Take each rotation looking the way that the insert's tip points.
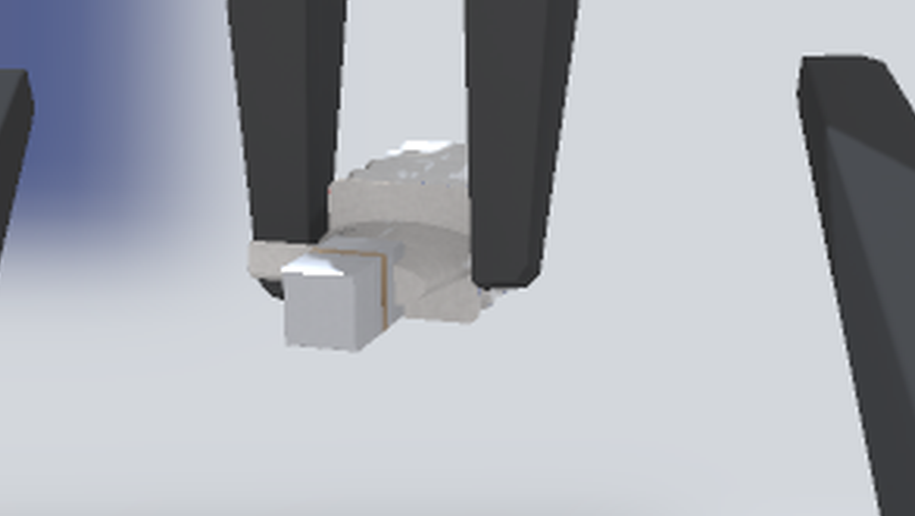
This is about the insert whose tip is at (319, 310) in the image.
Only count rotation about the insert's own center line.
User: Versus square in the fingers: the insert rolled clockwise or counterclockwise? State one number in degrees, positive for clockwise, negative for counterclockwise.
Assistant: -7

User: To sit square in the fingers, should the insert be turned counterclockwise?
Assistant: no
